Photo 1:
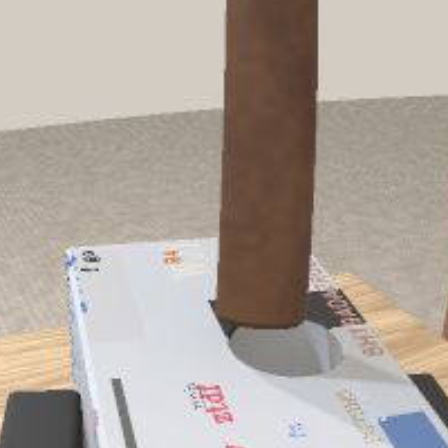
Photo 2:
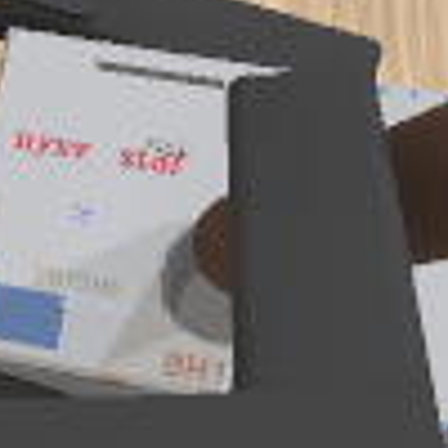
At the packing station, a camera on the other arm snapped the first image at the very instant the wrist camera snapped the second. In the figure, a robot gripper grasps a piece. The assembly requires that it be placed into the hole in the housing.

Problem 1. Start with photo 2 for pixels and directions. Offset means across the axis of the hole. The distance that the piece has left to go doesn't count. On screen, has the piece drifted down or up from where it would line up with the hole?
Up
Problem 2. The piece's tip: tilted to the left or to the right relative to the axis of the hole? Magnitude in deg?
18° left
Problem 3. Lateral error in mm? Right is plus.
1.3 mm
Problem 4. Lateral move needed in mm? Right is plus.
-1.3 mm
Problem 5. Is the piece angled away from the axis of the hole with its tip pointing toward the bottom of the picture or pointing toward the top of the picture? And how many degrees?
8° up
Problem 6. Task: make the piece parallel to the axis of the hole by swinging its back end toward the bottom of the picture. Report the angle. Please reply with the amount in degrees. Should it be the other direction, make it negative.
-8
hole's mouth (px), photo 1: (286, 342)
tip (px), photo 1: (260, 321)
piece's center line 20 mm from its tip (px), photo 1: (270, 113)
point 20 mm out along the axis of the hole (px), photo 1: (306, 147)
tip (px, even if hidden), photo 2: (241, 245)
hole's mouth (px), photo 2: (226, 279)
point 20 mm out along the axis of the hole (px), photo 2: (217, 221)
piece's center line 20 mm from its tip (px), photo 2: (321, 221)
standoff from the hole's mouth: 0.21 cm
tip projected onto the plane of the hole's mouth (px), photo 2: (242, 251)
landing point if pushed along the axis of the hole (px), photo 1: (258, 339)
